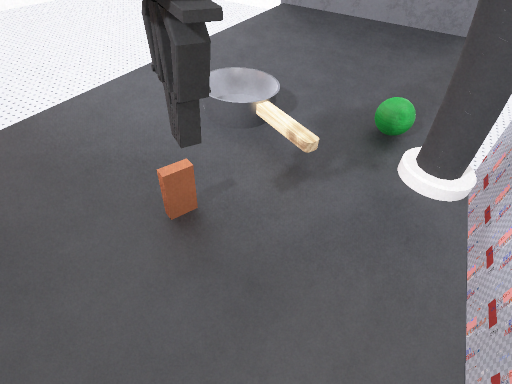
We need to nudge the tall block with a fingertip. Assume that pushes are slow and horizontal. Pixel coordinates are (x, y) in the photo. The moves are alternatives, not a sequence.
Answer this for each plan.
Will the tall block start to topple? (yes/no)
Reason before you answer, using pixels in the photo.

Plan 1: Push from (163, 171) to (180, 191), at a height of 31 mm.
Center of mass: (178, 190)
The push is 31 mm up, and the edge of the base is 7 mm past the center of mass.
Tipping takes table friction over about 0.2, and most tables have more.
Answer: yes

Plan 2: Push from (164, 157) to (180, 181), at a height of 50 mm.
Center of mass: (178, 190)
The push is 50 mm up, and the edge of the base is 7 mm past the center of mass.
Tipping takes table friction over about 0.1, and most tables have more.
Answer: yes
